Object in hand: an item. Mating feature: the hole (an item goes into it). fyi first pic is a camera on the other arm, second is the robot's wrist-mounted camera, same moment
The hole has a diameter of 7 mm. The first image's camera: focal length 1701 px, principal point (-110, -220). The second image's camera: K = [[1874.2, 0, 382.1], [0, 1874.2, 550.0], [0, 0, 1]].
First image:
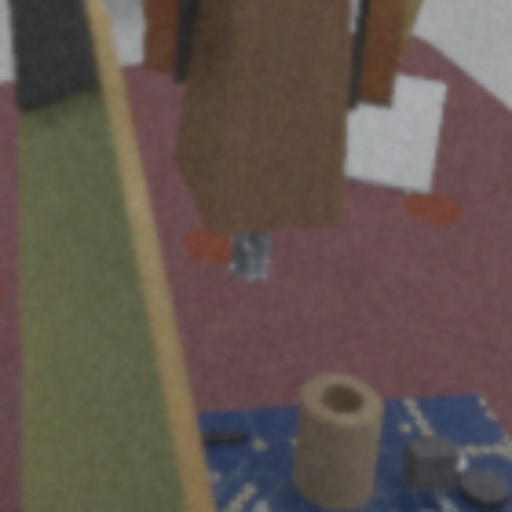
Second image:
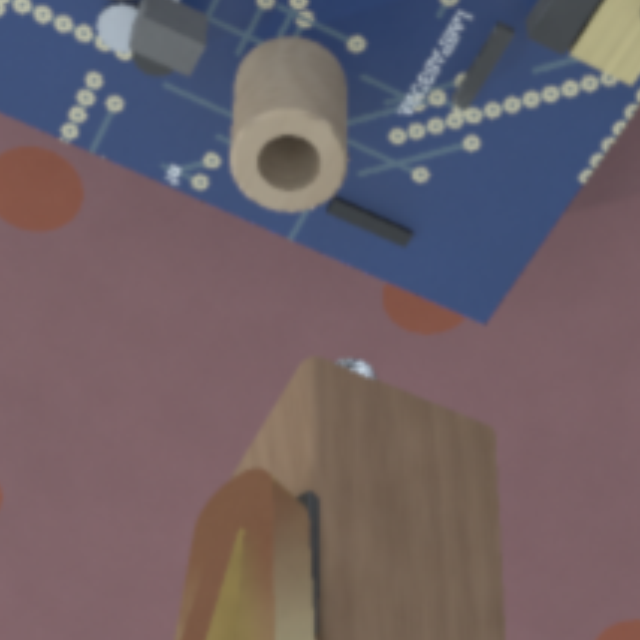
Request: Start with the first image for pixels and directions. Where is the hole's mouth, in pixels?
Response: (342, 399)
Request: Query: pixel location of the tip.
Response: (248, 269)
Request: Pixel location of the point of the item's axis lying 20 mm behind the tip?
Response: (258, 164)
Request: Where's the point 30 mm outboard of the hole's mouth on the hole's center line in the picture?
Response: (361, 239)
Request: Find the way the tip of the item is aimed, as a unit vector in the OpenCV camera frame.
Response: [0.00, 0.93, 0.37]
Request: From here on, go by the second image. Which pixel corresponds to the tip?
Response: (349, 379)
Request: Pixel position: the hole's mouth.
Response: (289, 163)
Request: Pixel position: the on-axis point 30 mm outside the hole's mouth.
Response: (285, 325)
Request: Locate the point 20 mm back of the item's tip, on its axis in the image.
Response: (357, 497)
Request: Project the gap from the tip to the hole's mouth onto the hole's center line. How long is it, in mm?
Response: 17.3 mm
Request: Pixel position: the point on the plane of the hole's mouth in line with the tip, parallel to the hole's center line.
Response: (347, 288)
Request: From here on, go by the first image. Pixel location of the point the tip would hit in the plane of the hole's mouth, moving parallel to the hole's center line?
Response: (240, 357)
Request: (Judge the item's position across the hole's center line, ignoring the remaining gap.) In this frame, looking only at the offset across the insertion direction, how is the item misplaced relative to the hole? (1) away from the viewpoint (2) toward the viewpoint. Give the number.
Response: 1
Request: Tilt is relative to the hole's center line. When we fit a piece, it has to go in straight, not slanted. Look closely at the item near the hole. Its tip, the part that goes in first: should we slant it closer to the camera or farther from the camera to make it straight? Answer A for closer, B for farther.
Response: A
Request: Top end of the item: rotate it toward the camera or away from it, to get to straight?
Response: Away
